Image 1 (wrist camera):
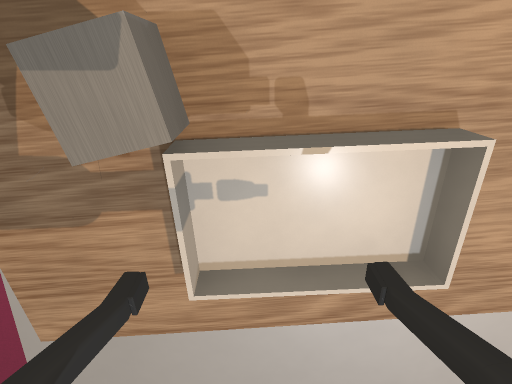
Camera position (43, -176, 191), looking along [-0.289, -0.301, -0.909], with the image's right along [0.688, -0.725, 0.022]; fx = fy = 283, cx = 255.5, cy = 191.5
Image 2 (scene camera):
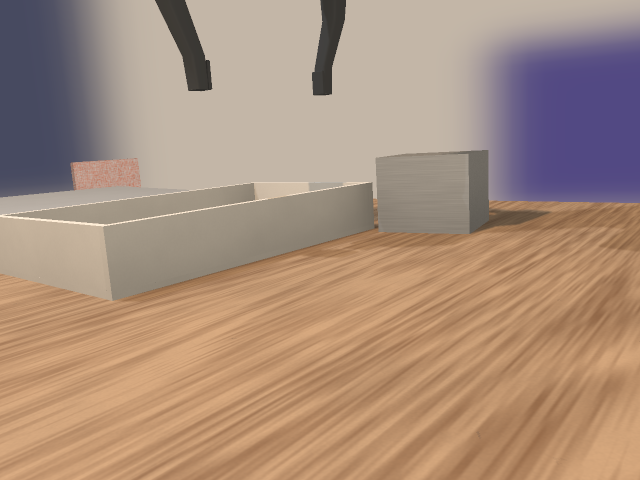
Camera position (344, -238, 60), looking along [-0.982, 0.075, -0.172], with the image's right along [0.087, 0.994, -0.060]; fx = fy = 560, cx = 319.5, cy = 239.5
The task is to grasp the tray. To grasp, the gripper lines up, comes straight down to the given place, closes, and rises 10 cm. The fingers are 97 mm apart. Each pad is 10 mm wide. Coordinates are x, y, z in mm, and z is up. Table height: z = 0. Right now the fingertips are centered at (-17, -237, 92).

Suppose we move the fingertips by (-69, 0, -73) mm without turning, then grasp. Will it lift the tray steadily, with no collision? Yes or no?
Yes

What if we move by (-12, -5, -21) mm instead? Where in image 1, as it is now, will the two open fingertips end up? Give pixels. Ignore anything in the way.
(155, 268) and (338, 261)

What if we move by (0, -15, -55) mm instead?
(196, 232) and (348, 226)
